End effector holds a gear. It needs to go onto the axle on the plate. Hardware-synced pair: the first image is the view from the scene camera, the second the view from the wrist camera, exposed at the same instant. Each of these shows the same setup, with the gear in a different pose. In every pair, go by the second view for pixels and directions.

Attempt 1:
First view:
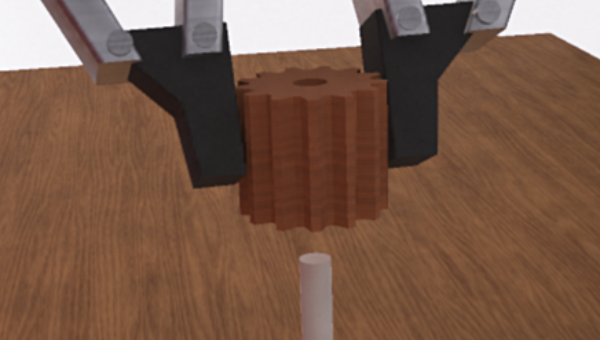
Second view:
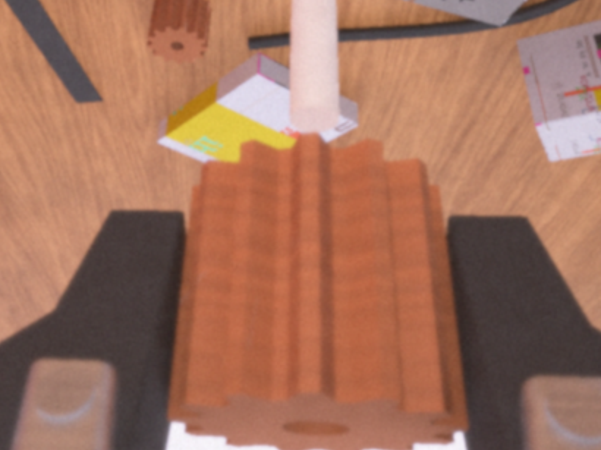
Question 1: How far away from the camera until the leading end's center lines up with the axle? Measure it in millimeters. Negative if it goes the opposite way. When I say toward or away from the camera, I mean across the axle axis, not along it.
0.0
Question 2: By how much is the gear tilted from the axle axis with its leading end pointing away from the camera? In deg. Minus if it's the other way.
0.0
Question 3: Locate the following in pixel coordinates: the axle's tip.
(314, 119)
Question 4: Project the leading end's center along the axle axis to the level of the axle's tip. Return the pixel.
(314, 119)
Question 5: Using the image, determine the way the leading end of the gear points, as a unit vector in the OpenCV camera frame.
[0.05, -0.78, 0.62]

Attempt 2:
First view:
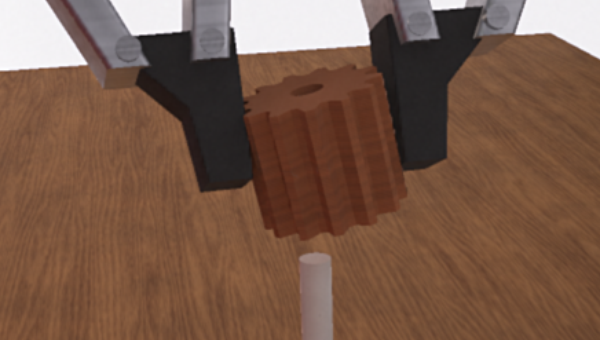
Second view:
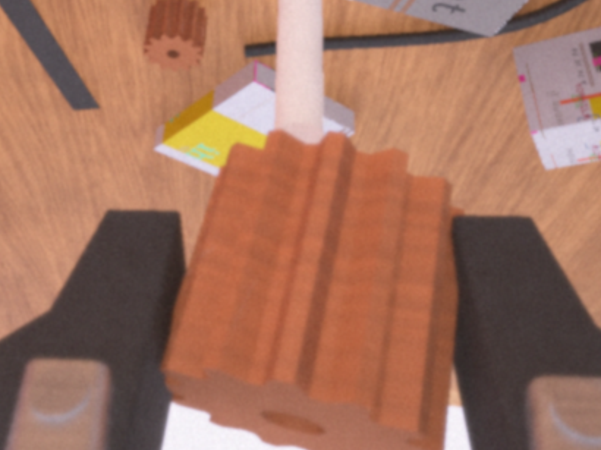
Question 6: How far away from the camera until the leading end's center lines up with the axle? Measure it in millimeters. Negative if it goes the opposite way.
1.3
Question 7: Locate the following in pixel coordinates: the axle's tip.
(298, 135)
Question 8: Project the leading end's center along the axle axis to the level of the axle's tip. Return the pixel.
(336, 130)
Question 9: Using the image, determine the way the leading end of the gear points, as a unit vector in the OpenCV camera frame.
[0.25, -0.76, 0.60]
